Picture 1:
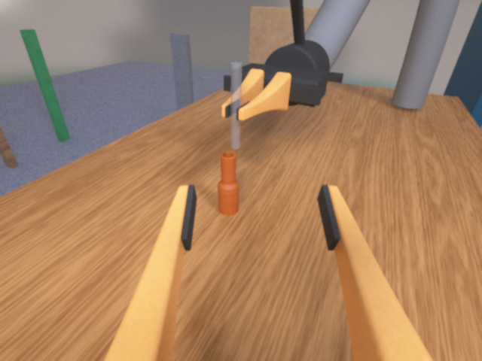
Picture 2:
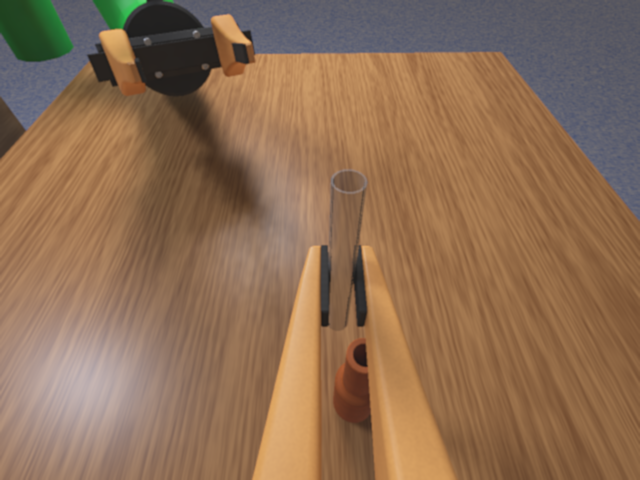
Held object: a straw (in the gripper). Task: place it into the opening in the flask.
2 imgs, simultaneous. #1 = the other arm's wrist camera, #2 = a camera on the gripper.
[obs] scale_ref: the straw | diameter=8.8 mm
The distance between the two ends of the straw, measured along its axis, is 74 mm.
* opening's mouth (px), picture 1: [228, 154]
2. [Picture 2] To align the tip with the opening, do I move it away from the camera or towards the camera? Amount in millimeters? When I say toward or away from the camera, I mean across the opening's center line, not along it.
5.5 mm towards
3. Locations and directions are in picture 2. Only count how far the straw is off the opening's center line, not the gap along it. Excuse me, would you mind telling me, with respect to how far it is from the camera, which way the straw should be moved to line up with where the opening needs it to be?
Nearer the camera
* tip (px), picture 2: [337, 320]
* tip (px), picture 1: [235, 146]
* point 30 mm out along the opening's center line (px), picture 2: [373, 322]
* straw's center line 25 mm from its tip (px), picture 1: [235, 121]
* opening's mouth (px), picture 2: [364, 355]
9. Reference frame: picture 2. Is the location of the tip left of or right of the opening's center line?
left
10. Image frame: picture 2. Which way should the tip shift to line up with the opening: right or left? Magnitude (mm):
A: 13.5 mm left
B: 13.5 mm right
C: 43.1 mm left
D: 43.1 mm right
B
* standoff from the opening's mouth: 15.0 mm
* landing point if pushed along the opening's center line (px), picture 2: [336, 336]
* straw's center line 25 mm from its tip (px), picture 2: [340, 288]
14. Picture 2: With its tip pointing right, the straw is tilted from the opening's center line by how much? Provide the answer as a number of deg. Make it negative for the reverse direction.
0.0
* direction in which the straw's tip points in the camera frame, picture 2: [0.00, 0.64, 0.77]
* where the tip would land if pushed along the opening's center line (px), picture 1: [235, 160]
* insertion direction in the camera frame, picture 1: [-0.02, 0.84, 0.54]
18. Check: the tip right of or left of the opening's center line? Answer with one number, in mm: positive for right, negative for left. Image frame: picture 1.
6.9
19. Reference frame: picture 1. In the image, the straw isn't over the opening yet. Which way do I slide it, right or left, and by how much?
Left, 6.9 mm
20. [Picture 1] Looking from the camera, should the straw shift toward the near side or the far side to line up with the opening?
Far side
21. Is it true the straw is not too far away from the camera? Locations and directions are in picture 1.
Yes
